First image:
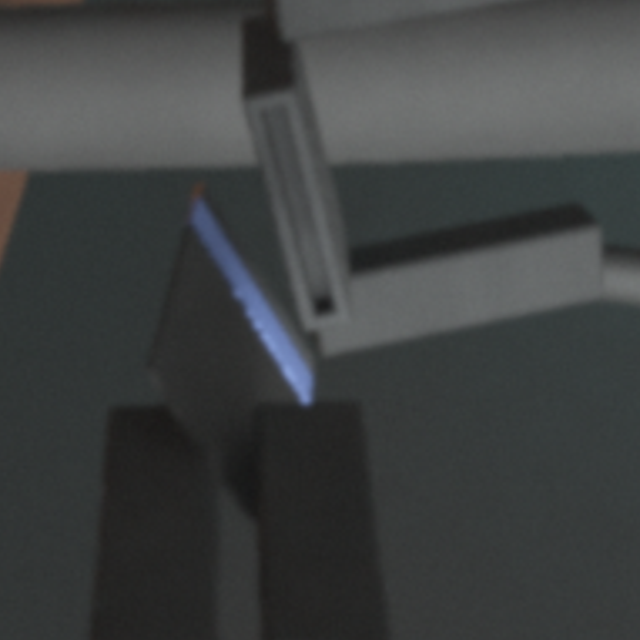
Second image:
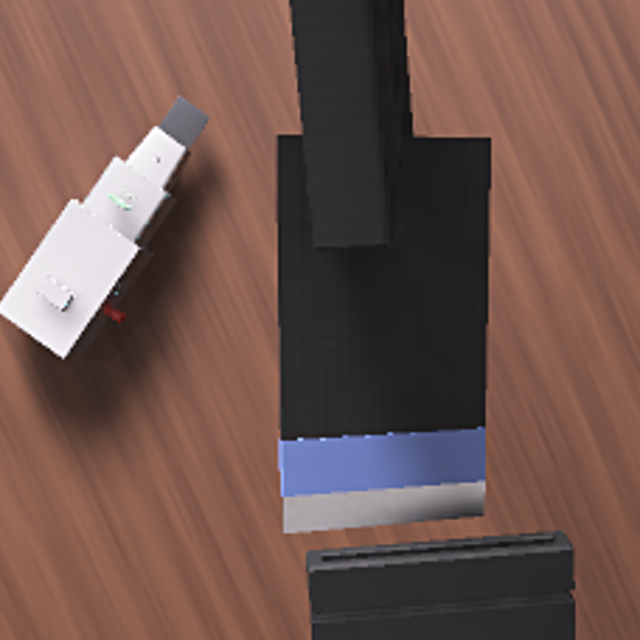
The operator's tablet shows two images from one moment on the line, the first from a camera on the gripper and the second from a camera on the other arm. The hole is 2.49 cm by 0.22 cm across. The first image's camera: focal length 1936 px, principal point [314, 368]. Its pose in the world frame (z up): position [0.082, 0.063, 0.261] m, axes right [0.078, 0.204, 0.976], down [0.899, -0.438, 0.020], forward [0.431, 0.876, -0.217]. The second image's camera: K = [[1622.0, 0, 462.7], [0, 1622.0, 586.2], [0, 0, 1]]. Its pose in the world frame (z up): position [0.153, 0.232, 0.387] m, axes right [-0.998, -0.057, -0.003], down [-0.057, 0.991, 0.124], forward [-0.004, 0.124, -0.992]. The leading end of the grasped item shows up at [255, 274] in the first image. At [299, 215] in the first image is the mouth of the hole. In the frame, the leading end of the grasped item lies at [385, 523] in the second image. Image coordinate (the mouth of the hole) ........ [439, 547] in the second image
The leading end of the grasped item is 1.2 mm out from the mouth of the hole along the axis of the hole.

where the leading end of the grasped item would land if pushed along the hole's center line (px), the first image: [255, 269]
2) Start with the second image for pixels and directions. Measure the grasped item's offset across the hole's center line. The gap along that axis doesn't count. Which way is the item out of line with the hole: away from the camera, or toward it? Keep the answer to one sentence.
It is out of line away from the camera.
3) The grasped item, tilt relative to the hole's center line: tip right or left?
left
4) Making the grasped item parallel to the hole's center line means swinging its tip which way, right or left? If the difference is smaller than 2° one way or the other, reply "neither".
right
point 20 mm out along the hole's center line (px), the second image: [430, 364]
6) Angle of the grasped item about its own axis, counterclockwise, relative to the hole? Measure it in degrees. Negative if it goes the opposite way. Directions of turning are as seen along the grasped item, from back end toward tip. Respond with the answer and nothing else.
17
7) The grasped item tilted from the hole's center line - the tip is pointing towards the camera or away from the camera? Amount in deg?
5° towards
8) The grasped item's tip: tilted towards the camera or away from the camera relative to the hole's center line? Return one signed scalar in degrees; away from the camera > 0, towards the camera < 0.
-5
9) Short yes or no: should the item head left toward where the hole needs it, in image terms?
No
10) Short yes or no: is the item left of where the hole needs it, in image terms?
Yes
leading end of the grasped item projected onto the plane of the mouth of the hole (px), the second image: [385, 534]
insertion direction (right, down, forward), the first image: [-0.04, -0.51, 0.86]
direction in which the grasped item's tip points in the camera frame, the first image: [0.05, -0.47, 0.88]
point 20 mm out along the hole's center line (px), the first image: [306, 306]
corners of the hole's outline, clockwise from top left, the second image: [322, 553], [551, 535], [555, 542], [323, 560]
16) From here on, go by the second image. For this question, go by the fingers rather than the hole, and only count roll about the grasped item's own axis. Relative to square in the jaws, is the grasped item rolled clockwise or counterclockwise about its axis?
counterclockwise
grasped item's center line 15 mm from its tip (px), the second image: [385, 388]
